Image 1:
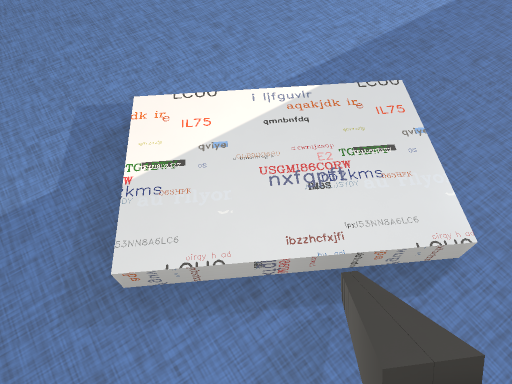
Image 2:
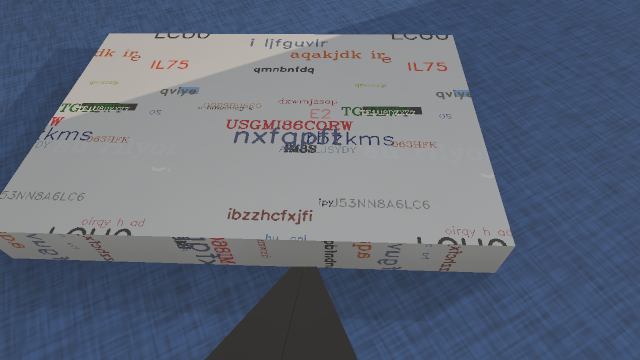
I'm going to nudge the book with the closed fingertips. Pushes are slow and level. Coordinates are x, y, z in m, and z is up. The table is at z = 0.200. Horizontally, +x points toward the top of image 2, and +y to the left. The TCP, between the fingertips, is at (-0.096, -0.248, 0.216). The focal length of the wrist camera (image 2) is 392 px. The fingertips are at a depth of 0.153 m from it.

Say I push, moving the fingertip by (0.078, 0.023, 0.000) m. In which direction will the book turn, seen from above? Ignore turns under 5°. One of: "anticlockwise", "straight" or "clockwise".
straight

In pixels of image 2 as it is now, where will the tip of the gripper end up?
(263, 141)
